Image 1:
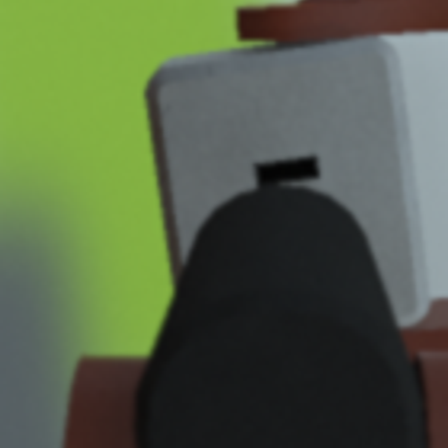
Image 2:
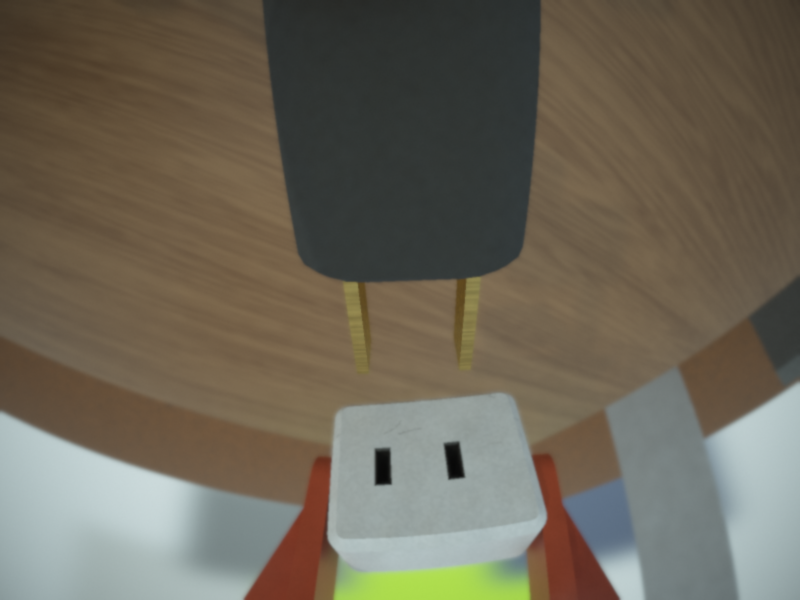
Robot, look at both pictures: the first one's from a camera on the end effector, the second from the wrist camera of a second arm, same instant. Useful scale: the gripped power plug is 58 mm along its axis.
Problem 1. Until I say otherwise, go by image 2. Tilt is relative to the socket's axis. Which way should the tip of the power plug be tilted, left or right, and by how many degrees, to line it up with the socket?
Right, 2.1 degrees
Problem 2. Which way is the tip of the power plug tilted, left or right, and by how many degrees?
Left, 2.1 degrees
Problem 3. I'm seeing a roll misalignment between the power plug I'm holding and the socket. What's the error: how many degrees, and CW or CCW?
1.9° CW
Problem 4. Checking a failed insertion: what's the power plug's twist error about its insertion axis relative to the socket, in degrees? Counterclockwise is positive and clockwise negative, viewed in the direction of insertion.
-1.9°
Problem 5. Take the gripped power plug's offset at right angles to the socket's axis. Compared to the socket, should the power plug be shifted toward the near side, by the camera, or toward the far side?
Toward the near side, 2 mm.
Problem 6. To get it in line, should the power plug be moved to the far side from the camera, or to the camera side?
To the camera side, 2 mm.
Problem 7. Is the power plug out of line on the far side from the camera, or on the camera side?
On the far side from the camera, 2 mm.
